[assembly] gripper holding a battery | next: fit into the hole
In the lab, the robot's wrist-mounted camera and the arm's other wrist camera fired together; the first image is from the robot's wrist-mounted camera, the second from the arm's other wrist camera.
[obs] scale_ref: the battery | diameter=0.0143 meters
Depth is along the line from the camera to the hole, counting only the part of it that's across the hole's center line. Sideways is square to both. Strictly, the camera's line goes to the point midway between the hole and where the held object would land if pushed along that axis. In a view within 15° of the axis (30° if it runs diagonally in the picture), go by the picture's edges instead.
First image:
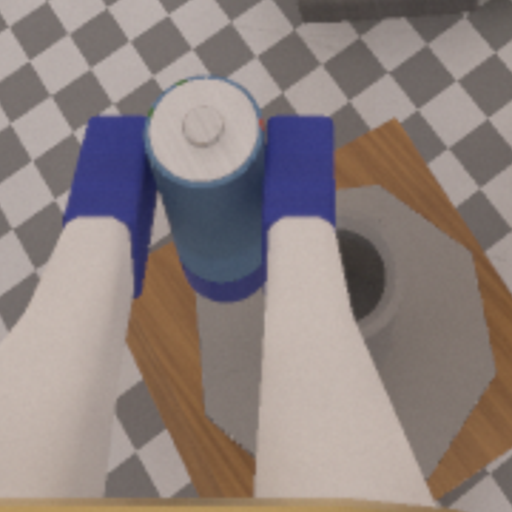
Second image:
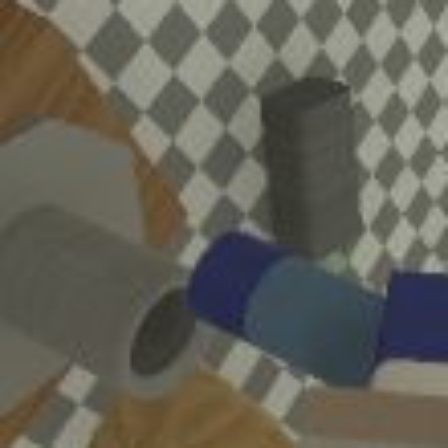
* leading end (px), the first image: (228, 255)
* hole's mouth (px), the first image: (338, 273)
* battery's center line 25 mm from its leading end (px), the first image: (217, 199)
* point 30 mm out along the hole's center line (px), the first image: (341, 209)
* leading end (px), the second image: (219, 273)
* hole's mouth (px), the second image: (172, 336)
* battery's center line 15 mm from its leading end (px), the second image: (298, 311)
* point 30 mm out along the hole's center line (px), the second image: (322, 414)
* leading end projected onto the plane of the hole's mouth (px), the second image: (168, 249)
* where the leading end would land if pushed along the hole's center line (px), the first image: (231, 275)

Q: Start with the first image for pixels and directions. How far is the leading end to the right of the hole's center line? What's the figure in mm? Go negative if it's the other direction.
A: -17.0

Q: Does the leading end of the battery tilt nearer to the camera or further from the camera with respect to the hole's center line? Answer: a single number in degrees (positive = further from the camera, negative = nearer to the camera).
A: 0

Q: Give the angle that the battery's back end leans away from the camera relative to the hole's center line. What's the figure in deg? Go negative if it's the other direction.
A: 0
